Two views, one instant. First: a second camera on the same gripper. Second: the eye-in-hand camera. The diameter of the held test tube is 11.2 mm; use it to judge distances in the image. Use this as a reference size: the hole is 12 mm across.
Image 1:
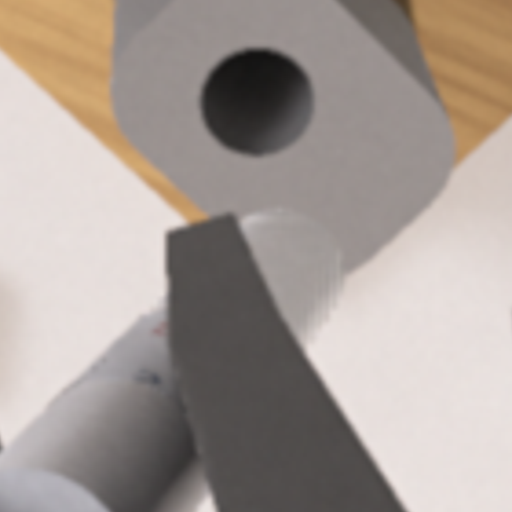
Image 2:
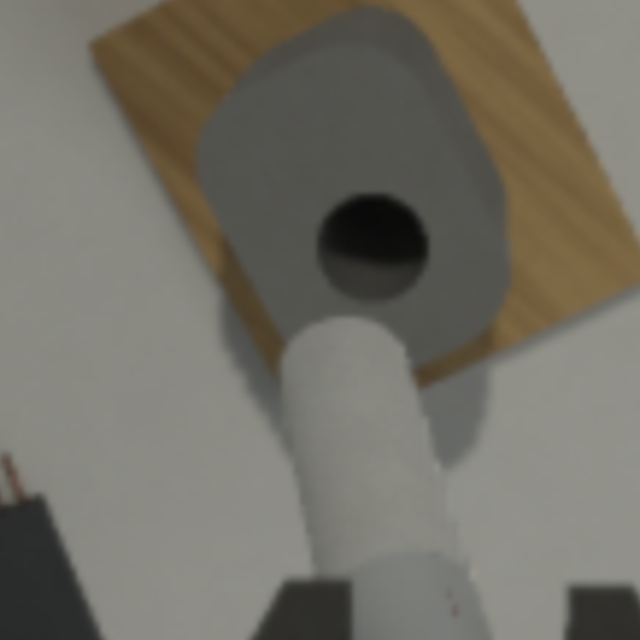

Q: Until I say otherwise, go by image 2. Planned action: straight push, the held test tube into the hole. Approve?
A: No. Swing the held test tube's back end 11° left and 14° toward the top of the picture, pivoting on its leading end. Then guide it straight in.
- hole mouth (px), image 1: [257, 102]
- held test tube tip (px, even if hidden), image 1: [282, 271]
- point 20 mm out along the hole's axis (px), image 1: [267, 170]
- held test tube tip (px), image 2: [341, 368]
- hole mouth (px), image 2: [372, 247]
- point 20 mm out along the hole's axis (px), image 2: [359, 296]
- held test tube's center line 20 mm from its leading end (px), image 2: [373, 499]
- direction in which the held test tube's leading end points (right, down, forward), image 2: [-0.24, -0.57, 0.79]
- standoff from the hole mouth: 44.1 mm
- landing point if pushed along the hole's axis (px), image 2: [372, 247]
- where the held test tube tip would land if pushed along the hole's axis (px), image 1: [257, 102]
